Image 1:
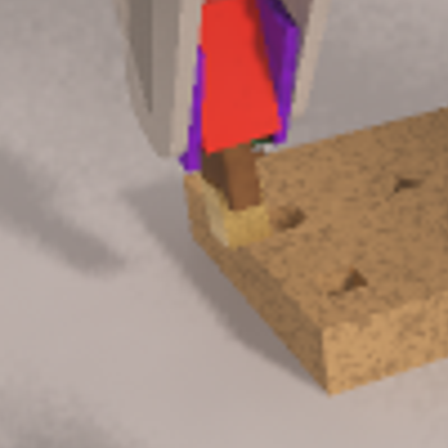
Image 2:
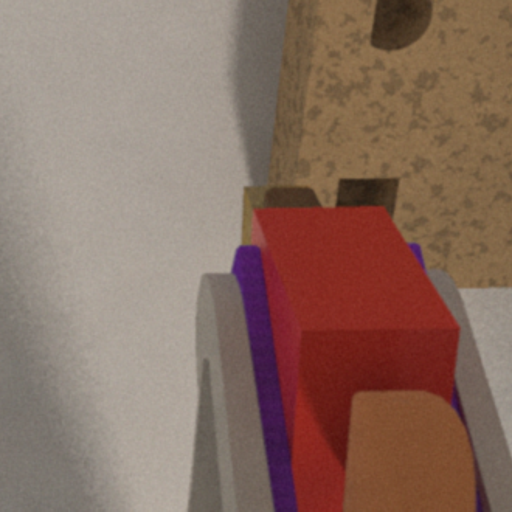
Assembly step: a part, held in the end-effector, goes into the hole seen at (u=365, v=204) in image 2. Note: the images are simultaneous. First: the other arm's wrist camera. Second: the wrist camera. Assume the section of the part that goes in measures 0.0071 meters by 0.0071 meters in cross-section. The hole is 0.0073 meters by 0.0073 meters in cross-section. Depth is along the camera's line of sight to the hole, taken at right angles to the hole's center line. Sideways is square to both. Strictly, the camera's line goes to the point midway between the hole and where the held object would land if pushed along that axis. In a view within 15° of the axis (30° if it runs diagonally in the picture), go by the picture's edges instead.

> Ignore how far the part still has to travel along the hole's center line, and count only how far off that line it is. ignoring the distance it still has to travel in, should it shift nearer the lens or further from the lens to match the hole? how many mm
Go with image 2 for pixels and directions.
further from the lens, 10.9 mm

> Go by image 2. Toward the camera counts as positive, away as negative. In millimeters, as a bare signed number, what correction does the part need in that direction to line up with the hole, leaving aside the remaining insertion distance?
-10.9

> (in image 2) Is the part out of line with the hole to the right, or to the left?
left

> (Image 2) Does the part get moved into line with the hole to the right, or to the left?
right

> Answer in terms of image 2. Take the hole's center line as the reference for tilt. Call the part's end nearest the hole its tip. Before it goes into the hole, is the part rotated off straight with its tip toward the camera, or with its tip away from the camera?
It's rotated with its tip away from the camera.

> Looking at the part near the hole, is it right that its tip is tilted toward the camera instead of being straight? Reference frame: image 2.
No
